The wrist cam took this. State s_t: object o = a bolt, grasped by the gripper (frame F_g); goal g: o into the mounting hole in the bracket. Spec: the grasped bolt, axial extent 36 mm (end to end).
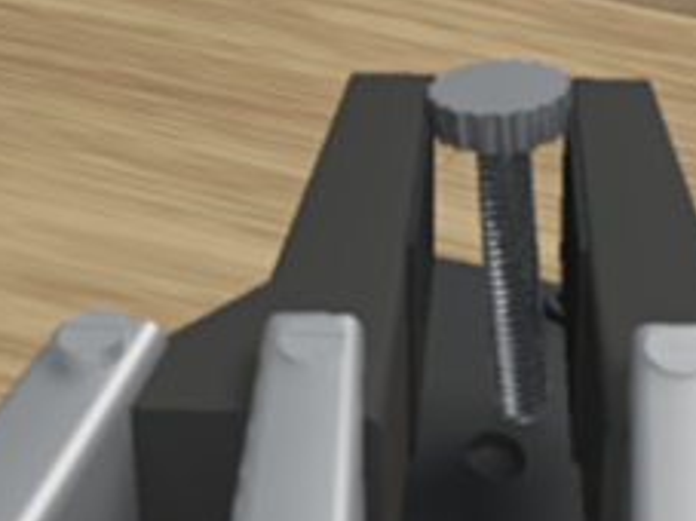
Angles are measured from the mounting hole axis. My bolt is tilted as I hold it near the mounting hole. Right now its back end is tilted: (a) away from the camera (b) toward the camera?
a
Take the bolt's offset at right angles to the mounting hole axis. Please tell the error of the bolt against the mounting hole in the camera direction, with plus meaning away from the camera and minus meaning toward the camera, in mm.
+3.1 mm
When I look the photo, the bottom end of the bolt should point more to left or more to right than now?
left
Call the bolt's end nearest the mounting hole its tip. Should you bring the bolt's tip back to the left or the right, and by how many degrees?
The left, 15.0°
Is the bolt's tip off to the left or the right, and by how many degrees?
The right, 15.0°
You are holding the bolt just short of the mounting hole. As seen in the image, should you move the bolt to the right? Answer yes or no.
No
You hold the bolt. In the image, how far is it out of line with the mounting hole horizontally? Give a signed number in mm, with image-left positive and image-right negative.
-1.4 mm
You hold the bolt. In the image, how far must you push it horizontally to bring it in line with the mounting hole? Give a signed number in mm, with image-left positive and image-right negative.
+1.4 mm
